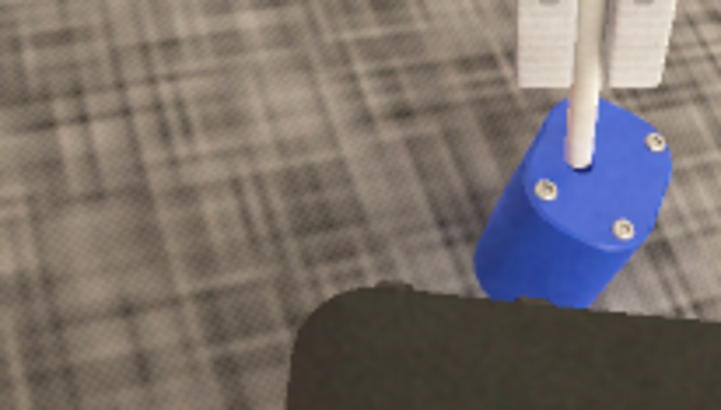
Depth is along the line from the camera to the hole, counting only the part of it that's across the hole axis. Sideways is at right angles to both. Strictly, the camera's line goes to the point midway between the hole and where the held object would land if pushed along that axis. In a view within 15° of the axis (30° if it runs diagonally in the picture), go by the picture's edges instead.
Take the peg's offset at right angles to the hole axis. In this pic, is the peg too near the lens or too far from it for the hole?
Too near

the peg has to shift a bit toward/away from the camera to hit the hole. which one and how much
away, 2 mm

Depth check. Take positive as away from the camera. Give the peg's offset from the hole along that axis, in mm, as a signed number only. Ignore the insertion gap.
-2

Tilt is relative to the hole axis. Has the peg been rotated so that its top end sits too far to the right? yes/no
no

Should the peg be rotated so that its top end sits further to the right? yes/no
yes

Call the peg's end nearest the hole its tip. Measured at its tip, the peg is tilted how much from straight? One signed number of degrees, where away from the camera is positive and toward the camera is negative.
+15°

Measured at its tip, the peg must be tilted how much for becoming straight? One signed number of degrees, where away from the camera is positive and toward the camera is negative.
-15°

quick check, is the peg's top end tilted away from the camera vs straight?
no
